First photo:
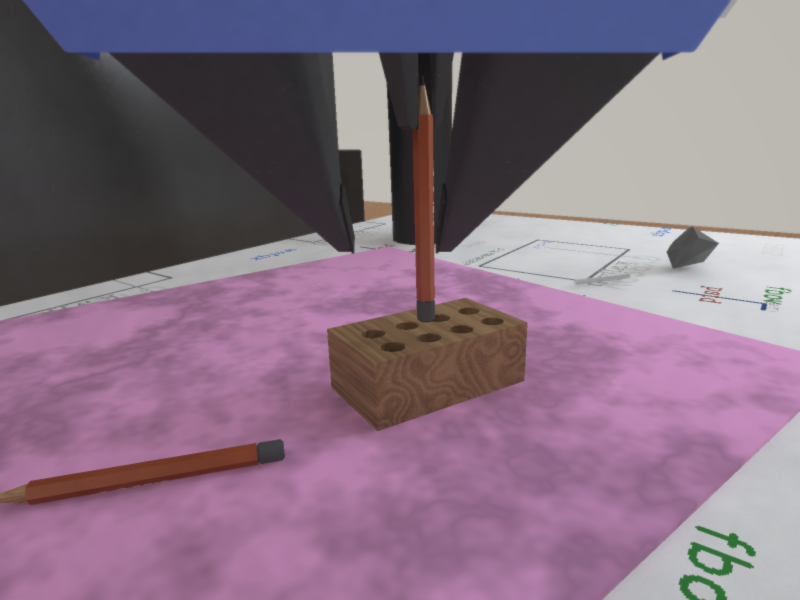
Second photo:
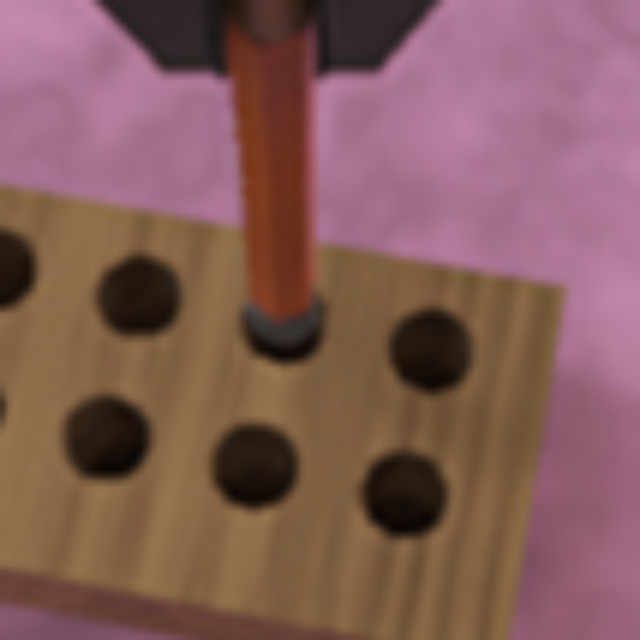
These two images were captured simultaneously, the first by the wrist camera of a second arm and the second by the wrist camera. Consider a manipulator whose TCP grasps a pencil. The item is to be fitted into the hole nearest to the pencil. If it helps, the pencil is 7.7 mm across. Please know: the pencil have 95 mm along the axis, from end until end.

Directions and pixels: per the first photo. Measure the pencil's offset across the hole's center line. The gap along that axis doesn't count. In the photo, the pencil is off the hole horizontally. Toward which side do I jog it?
The right side
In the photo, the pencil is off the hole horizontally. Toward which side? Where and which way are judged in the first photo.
The left side
